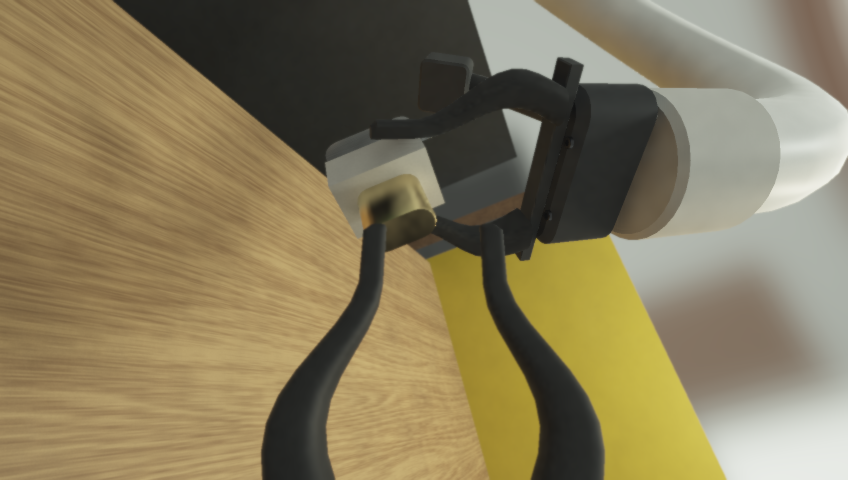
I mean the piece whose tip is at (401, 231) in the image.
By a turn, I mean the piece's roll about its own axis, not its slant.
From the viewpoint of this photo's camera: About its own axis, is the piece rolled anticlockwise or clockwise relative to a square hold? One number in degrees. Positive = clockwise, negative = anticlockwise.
-23
